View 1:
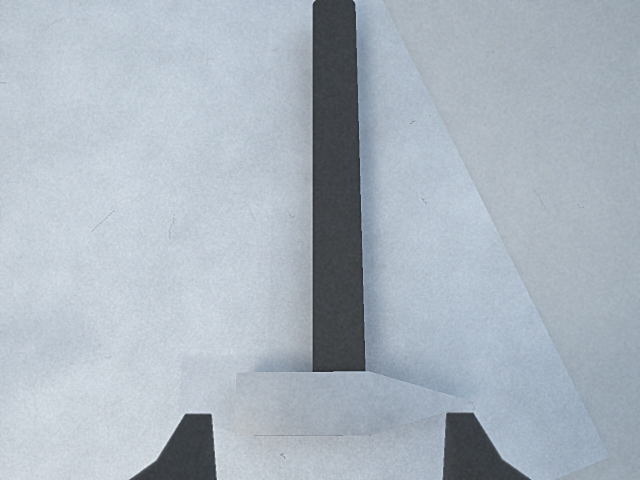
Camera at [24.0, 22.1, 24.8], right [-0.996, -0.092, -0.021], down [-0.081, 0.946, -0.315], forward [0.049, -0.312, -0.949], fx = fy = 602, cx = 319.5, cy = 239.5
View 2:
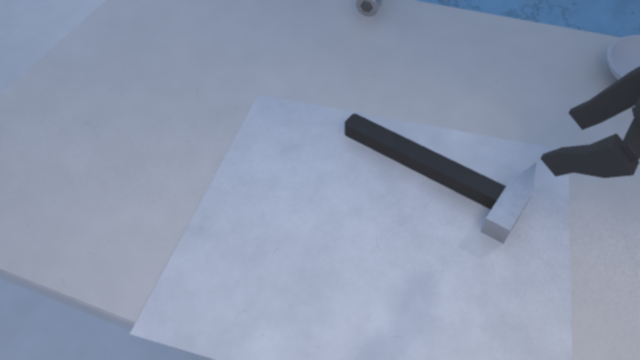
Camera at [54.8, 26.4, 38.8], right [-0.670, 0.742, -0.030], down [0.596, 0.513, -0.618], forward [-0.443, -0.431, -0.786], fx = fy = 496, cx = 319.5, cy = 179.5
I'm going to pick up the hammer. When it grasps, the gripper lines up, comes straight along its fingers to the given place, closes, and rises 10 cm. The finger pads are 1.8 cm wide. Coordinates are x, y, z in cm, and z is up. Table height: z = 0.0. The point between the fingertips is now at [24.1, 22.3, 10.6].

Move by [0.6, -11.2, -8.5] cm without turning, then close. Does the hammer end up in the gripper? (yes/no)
no

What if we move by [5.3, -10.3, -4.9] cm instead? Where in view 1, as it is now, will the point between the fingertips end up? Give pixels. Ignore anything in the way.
[207, 129]

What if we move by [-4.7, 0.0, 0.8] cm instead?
[557, 472]

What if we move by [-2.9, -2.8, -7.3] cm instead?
[421, 368]

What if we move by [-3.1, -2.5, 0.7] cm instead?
[479, 342]

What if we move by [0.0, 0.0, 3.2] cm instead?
[327, 451]

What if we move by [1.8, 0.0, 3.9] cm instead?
[214, 441]
